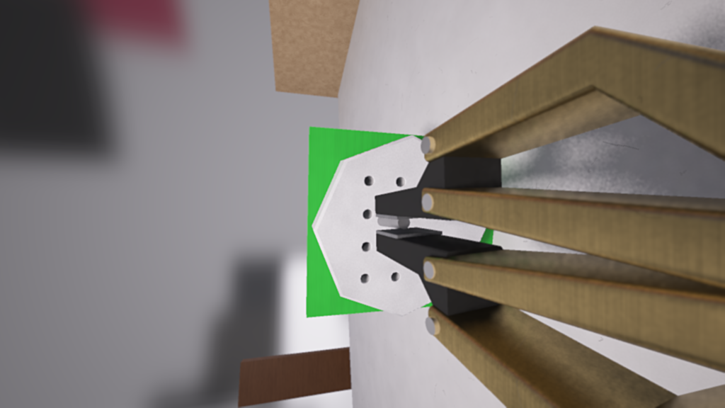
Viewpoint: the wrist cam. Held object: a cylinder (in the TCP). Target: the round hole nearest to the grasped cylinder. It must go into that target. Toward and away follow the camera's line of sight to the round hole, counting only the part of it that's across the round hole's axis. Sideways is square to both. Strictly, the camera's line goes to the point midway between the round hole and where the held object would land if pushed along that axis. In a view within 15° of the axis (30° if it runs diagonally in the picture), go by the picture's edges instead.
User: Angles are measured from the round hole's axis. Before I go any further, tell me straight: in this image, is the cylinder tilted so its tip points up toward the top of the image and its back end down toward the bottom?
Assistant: No

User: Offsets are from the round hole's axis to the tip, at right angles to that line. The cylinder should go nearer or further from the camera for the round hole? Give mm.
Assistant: Nearer, 2 mm.

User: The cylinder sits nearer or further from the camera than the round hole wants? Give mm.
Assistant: Further, 2 mm.

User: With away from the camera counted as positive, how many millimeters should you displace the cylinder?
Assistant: -2 mm
